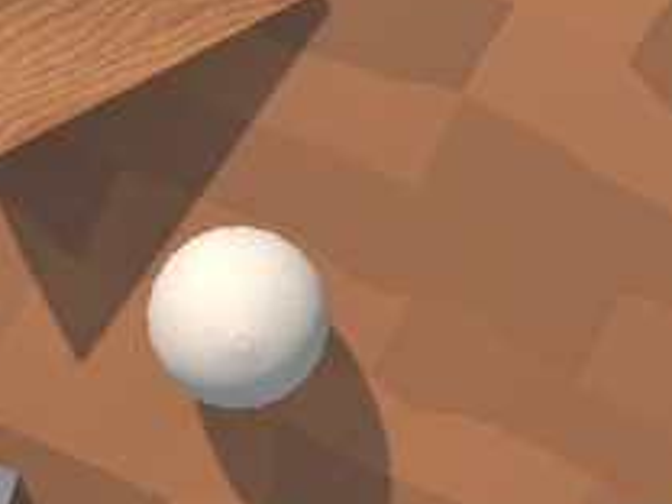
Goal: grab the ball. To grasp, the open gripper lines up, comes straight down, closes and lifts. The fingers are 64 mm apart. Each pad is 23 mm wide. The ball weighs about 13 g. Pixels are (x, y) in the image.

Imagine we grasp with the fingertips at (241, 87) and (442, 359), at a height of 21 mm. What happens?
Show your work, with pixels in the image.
Way in: clear.
The fingers overlap it by 5 mm from their tips.
They only catch its edge, so the first finger pushes it aside.
Answer: A finger catches its edge, and pushes it aside.
